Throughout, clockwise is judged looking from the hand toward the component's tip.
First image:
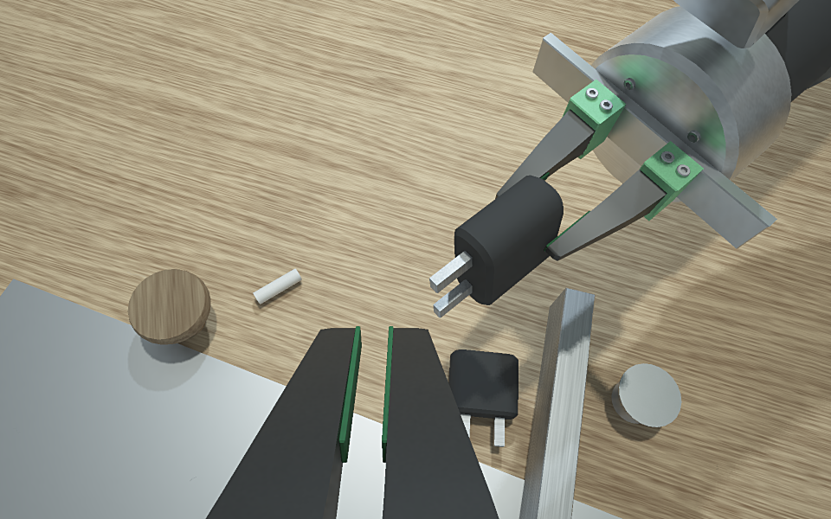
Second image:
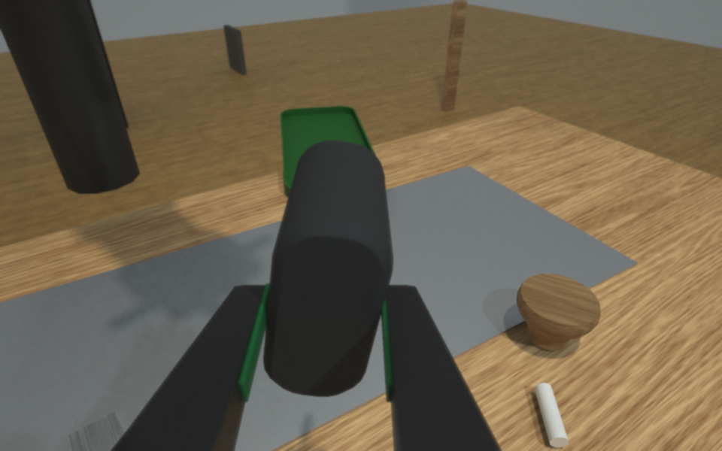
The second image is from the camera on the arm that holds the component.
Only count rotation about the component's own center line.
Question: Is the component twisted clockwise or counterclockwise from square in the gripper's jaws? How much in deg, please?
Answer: 10 deg clockwise
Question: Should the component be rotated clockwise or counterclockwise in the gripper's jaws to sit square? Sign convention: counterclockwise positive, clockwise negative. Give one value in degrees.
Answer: 10
